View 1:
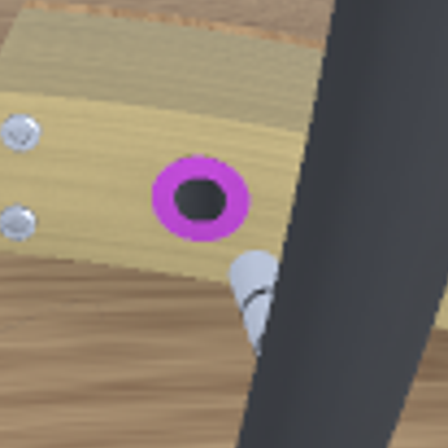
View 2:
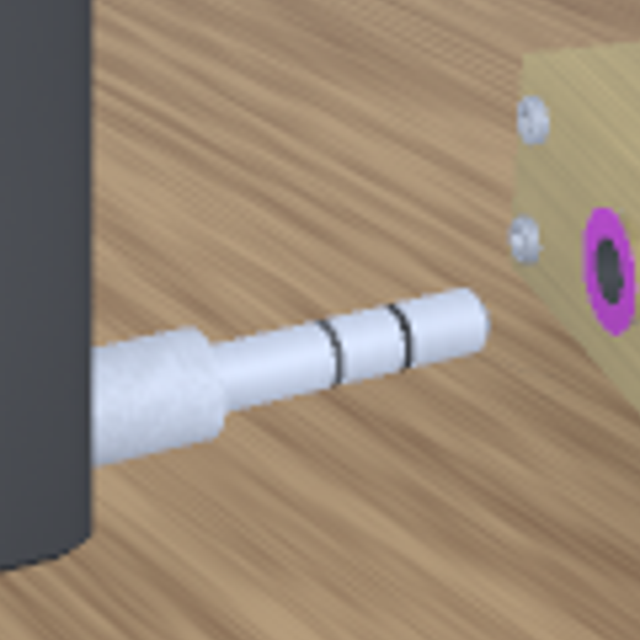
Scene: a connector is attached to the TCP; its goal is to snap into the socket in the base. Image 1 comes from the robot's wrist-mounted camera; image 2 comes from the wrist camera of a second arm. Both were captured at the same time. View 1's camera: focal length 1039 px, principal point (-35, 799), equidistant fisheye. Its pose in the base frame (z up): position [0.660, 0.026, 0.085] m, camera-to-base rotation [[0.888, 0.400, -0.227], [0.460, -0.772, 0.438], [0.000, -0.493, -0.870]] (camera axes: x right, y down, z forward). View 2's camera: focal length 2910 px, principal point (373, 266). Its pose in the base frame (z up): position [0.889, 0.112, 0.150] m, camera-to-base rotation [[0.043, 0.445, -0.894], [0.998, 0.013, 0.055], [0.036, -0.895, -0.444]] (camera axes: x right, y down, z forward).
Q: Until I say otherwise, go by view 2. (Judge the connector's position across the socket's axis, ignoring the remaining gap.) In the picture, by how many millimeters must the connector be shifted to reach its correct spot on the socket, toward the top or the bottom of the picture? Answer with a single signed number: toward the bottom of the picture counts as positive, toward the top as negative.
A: -2.9 mm

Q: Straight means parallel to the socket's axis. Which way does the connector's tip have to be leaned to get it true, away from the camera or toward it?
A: Toward

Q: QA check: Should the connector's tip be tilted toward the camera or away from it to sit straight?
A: The tip should be tilted 9° toward the camera.

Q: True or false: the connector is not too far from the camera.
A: True

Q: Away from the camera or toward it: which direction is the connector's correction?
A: Away from the camera.
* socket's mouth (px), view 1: (200, 199)
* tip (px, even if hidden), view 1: (253, 269)
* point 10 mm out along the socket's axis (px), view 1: (199, 234)
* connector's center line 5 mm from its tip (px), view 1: (261, 291)
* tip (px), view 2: (477, 318)
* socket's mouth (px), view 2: (609, 271)
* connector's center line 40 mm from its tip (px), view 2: (100, 406)
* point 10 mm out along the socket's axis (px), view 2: (516, 282)
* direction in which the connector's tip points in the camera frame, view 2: [0.87, -0.19, 0.46]
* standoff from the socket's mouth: 16.8 mm
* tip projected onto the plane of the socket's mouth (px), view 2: (635, 297)
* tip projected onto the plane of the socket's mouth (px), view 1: (249, 206)
